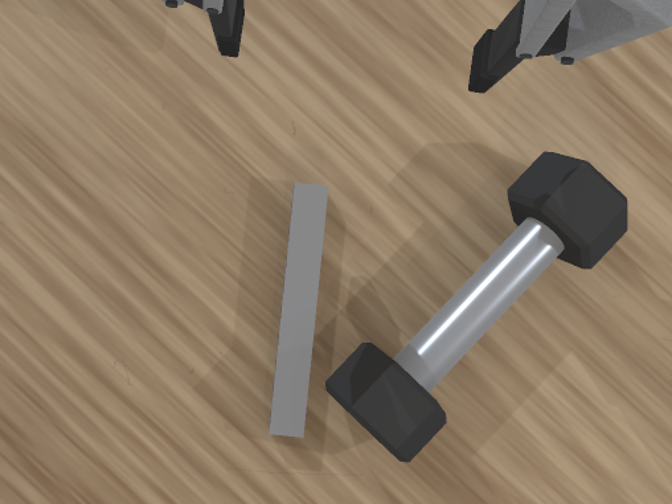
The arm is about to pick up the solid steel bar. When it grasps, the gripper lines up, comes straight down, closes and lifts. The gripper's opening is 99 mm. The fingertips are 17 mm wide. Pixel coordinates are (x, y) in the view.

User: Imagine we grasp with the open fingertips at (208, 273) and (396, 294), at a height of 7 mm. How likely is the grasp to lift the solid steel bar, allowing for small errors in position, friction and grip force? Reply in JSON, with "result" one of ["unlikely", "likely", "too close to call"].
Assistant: {"result": "likely"}
